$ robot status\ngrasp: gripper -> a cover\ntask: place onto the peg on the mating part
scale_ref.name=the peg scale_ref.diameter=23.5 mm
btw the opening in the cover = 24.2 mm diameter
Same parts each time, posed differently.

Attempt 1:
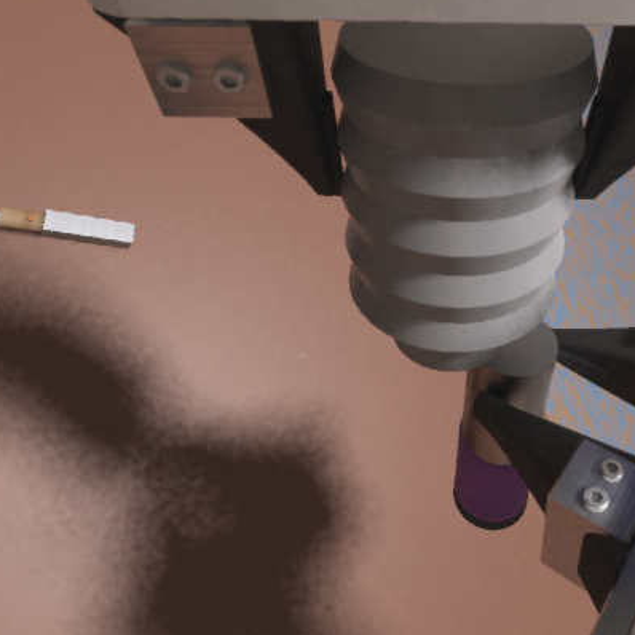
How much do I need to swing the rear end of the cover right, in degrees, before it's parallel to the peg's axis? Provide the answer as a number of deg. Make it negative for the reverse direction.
0.0
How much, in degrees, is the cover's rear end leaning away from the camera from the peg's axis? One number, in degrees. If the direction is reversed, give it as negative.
0.0
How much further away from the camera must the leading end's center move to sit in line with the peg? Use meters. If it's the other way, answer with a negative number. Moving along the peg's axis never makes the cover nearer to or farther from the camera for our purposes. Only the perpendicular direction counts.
0.0065
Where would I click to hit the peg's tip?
(513, 341)
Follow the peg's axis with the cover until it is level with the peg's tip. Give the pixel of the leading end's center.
(447, 351)
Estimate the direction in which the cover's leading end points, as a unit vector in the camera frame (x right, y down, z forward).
[-0.01, 0.78, 0.62]

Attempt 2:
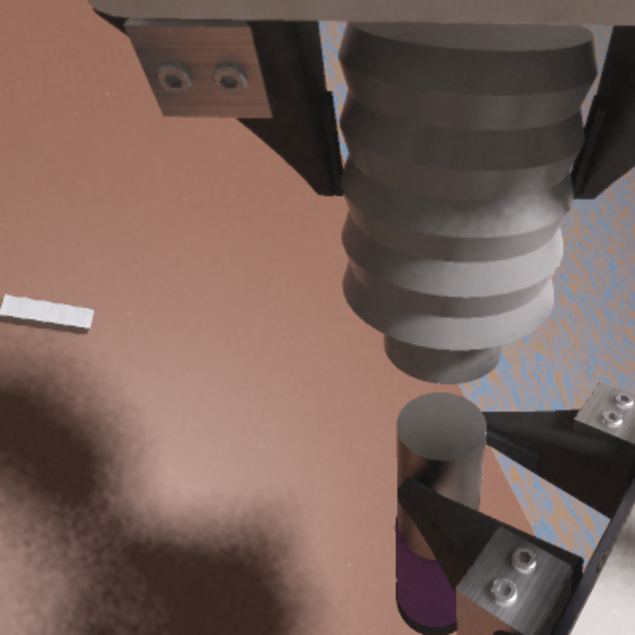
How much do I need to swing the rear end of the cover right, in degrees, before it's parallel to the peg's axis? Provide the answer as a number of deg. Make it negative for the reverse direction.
-2.2
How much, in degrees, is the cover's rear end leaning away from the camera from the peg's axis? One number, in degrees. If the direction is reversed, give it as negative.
0.2
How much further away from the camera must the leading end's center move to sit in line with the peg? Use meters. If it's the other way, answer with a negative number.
-0.0020
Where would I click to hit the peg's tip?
(441, 424)
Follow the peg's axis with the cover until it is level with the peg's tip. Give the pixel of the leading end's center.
(440, 418)
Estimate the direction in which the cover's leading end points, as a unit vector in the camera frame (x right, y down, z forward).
[-0.05, 0.87, 0.50]

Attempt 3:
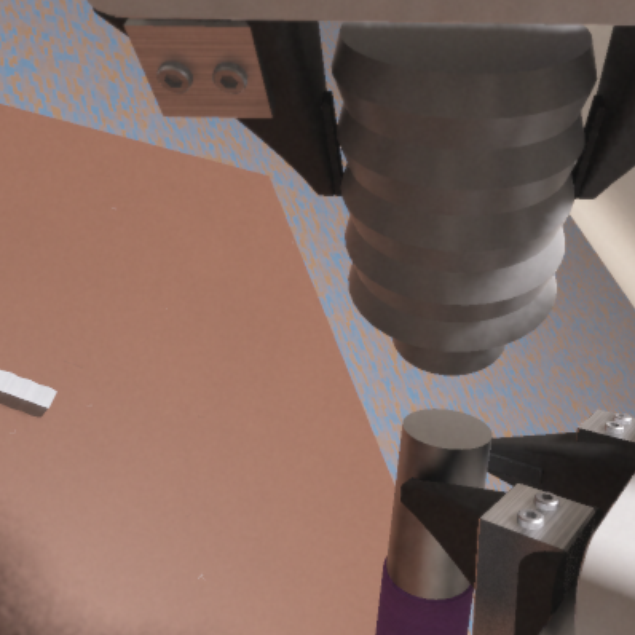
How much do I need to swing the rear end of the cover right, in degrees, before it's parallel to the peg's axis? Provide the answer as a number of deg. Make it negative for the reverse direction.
2.7
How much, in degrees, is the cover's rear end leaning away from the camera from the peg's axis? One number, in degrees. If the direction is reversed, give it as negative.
-28.6
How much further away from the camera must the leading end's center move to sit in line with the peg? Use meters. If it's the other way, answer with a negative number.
0.0037
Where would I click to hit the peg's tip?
(447, 427)
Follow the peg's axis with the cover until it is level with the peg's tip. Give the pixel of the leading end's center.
(436, 432)
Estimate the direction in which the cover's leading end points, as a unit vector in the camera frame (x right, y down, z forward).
[-0.01, 0.81, 0.59]

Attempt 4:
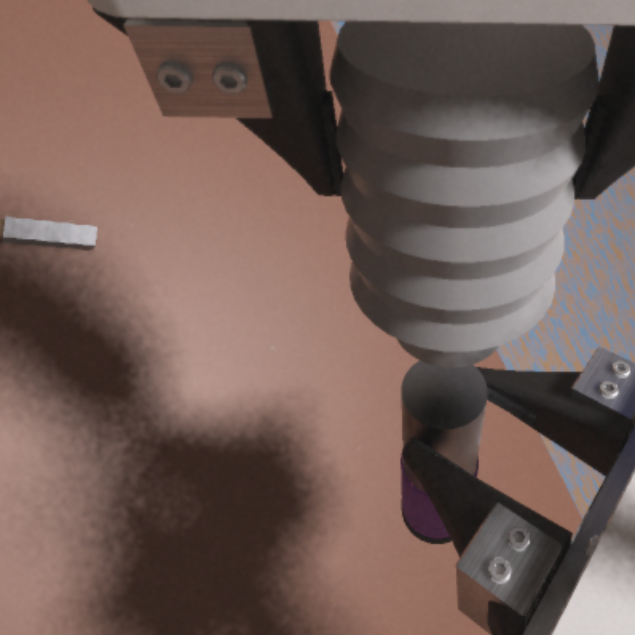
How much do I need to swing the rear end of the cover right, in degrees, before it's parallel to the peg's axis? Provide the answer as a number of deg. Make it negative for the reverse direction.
0.4
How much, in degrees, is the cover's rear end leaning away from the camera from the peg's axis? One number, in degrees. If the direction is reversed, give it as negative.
3.0
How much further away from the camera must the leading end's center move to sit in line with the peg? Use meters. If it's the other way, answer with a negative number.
-0.0060
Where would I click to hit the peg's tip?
(444, 390)
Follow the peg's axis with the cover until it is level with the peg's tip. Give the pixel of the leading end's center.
(445, 371)
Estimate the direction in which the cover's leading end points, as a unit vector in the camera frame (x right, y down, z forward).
[-0.01, 0.75, 0.66]

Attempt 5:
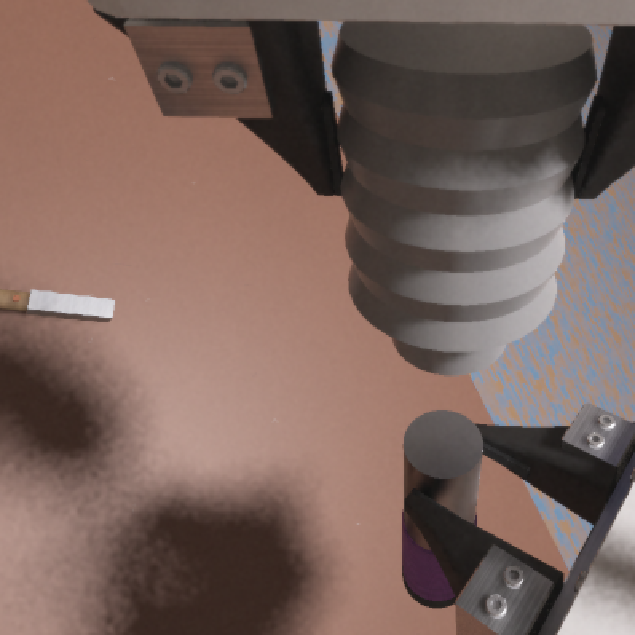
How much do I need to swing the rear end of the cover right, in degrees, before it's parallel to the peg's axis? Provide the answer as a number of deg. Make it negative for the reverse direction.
0.0
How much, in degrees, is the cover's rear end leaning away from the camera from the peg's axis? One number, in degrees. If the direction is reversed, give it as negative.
0.0
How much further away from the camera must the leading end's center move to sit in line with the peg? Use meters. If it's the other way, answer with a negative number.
0.0000
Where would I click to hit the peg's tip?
(443, 442)
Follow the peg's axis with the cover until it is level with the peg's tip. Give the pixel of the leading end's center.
(443, 442)
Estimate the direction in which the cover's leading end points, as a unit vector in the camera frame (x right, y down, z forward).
[-0.01, 0.81, 0.59]

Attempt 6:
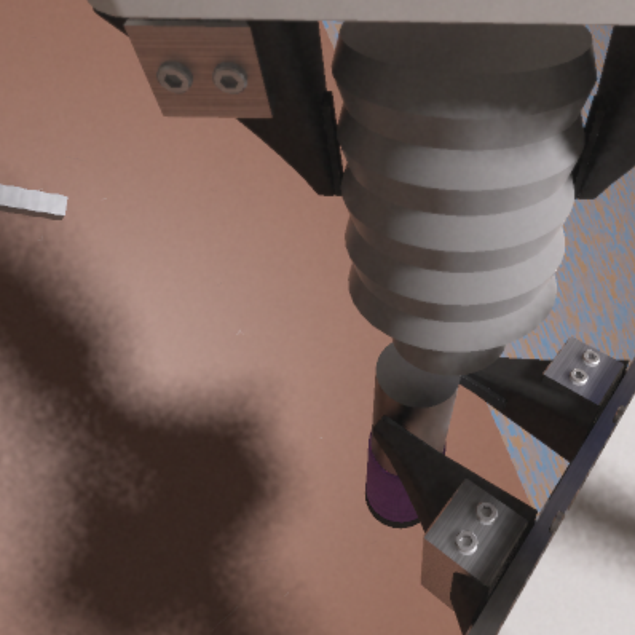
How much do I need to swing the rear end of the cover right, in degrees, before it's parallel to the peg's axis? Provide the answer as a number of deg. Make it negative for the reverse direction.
5.6
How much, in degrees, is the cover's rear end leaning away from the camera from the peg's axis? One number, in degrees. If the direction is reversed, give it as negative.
6.9
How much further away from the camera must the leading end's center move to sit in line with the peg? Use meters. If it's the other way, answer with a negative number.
0.0018
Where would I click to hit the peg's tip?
(418, 370)
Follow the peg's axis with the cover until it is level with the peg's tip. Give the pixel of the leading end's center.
(439, 379)
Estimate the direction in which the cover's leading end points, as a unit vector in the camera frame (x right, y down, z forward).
[-0.01, 0.81, 0.59]

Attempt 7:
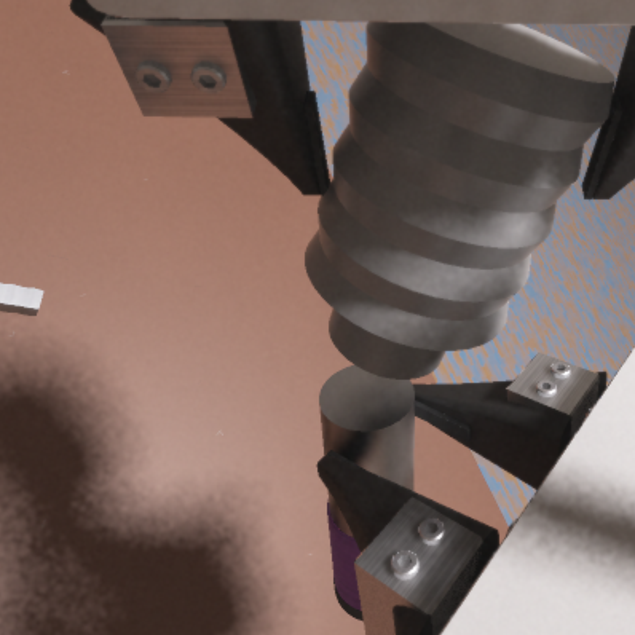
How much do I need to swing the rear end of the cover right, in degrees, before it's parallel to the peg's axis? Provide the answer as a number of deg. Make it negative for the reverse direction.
-17.4
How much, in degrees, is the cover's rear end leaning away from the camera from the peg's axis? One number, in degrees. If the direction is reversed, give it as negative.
-1.7
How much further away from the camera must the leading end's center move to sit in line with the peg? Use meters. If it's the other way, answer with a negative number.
-0.0043
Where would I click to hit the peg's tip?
(367, 394)
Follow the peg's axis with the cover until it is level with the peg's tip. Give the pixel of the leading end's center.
(387, 381)
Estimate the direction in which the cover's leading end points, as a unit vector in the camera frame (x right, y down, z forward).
[-0.31, 0.82, 0.48]

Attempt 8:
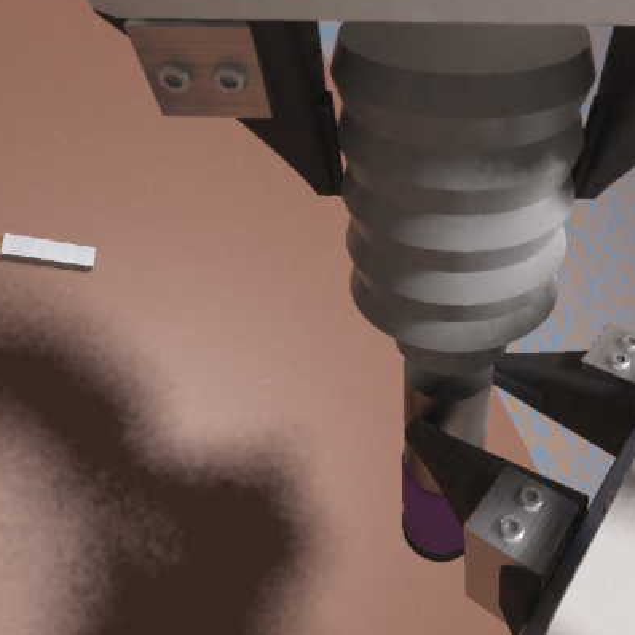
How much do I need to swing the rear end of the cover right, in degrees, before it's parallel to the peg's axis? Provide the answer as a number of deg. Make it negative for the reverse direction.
0.7
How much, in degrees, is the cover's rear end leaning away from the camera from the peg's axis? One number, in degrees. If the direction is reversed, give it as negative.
0.0
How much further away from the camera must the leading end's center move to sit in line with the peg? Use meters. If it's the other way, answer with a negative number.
0.0001
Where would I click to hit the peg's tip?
(448, 365)
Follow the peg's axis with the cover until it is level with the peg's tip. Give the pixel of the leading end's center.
(449, 365)
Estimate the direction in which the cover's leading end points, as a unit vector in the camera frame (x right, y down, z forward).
[0.00, 0.81, 0.59]
